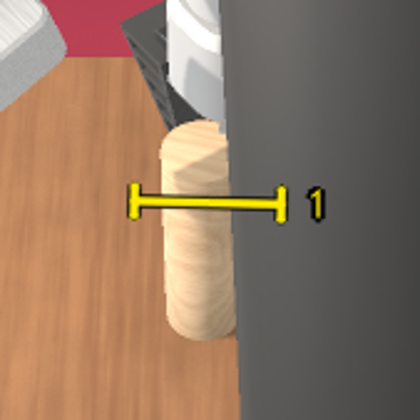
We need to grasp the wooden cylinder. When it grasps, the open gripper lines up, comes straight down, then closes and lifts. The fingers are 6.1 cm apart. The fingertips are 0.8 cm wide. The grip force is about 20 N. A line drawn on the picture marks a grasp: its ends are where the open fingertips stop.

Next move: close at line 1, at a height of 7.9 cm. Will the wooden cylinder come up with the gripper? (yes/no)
yes
